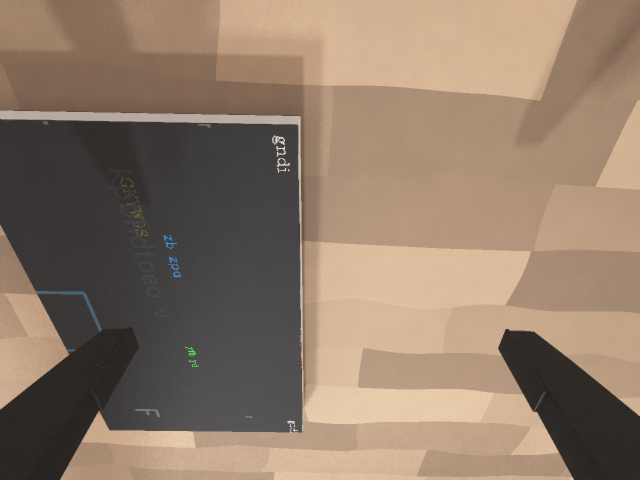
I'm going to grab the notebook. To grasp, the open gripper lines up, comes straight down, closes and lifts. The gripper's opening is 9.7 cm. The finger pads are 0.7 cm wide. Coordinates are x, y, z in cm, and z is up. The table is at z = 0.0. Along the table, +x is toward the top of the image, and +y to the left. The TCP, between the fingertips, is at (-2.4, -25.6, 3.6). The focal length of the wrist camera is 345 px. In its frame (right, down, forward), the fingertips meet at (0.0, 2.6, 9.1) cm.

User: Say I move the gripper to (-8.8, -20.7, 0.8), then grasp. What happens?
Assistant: It's held firmly, and lifts cleanly.

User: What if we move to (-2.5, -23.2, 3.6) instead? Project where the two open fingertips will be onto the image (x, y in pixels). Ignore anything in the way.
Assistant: (46, 338) and (410, 340)

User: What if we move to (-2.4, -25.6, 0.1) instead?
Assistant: (181, 260) and (456, 261)

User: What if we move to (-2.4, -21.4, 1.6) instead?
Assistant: (30, 288) and (338, 289)

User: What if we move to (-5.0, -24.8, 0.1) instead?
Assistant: (174, 315) and (423, 317)

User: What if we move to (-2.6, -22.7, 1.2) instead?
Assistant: (82, 284) and (377, 285)
